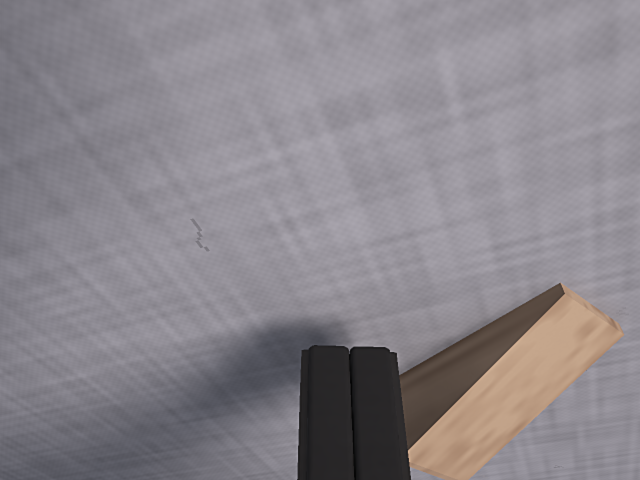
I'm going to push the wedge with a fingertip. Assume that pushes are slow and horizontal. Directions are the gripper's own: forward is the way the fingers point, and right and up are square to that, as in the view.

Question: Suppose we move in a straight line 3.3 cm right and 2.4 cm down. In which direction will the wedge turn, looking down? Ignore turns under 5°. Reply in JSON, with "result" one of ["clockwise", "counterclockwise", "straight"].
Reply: {"result": "counterclockwise"}

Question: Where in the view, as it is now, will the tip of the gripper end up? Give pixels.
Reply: (472, 428)

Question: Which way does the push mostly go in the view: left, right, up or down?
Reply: right

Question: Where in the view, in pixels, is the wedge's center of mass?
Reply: (479, 392)

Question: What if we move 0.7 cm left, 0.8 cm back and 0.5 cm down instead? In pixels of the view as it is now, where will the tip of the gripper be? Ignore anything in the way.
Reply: (310, 417)
